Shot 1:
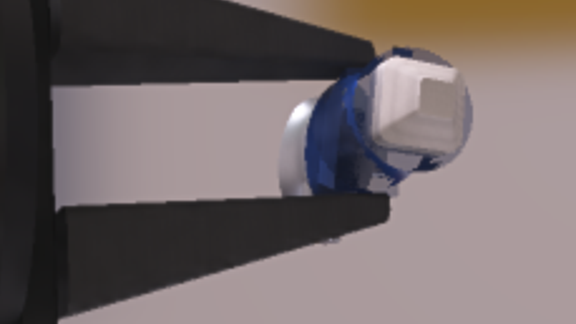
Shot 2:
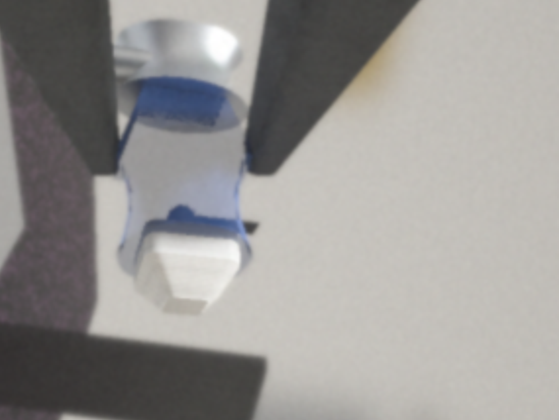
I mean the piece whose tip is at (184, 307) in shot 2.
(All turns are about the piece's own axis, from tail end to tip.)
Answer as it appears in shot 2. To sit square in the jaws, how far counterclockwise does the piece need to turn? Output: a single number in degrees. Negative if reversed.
10.4

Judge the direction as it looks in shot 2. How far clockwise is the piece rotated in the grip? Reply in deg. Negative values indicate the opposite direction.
10.4

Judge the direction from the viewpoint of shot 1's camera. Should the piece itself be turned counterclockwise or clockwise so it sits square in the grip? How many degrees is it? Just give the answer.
Counterclockwise, 10.4 degrees

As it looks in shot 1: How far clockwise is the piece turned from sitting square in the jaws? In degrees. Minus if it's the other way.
10.4
